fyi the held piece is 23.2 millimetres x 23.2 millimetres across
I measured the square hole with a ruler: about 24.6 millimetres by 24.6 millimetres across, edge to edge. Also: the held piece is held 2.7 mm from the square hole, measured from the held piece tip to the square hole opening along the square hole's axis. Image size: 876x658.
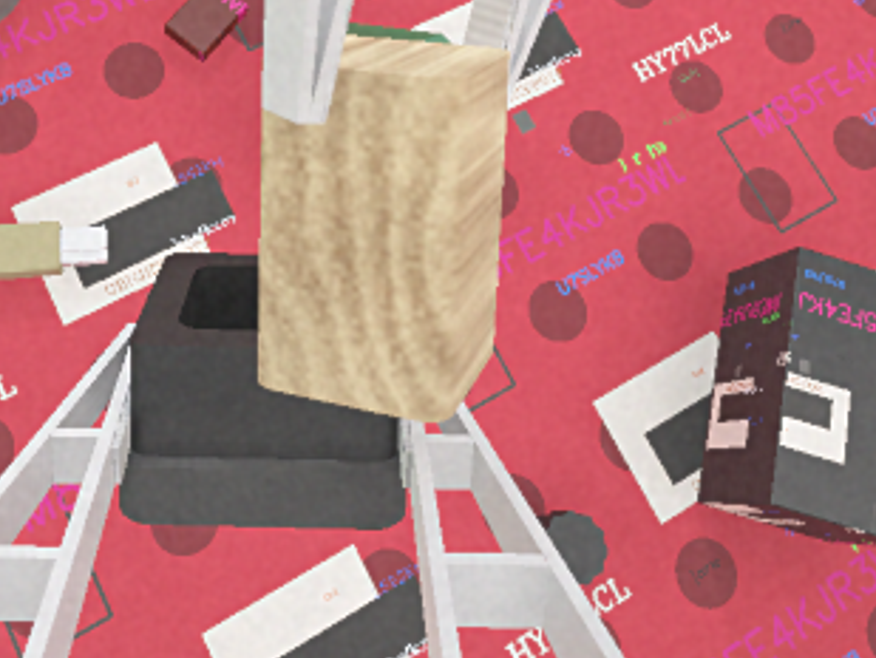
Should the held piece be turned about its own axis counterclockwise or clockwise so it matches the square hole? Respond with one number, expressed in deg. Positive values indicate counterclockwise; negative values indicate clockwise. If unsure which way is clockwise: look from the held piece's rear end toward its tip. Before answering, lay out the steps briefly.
Across its tip, its midline runs from (291, 345) to (474, 382)
Matched to the square hole, that would run from (282, 361) to (476, 365)
So it's rolled about 22° clockwise
Answer: 22
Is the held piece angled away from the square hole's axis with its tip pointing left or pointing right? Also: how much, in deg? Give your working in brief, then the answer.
Tip at (379, 363)
30 mm back along its center line: (388, 118)
If it were straight, that would be at (388, 118)
The difference has a component of 0.0 px right
At about 8.73 px/mm, that's 0.0 / 8.73 = 0.0 mm
Its rear end leans asin(0.0 / 30) = 0° that way
Answer: 0°
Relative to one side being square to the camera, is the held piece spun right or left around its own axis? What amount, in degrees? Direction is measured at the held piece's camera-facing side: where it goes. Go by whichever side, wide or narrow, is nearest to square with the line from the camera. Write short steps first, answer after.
Across its tip, its midline runs from (291, 345) to (474, 382)
Square to the camera, that would run from (282, 358) to (477, 368)
So it's rolled about 19° left
Answer: left, 19°
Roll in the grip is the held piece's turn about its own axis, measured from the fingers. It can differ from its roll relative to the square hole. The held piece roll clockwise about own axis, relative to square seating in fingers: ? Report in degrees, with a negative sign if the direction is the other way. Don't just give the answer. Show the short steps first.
Across its tip, its midline runs from (291, 345) to (474, 382)
Square in the fingers, that would run from (311, 333) to (456, 396)
So it's rolled about 22° counterclockwise
Answer: -22
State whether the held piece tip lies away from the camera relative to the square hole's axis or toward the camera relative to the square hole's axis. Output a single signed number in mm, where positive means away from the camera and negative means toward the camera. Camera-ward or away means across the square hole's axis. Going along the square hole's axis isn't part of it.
-27.3
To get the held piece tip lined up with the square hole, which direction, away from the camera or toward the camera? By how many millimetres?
away, 27.3 mm
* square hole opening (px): (272, 296)
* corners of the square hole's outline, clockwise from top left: (197, 264), (355, 268), (359, 333), (174, 328)
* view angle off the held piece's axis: 65°
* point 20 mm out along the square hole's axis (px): (274, 161)
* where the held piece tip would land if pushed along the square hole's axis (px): (378, 384)
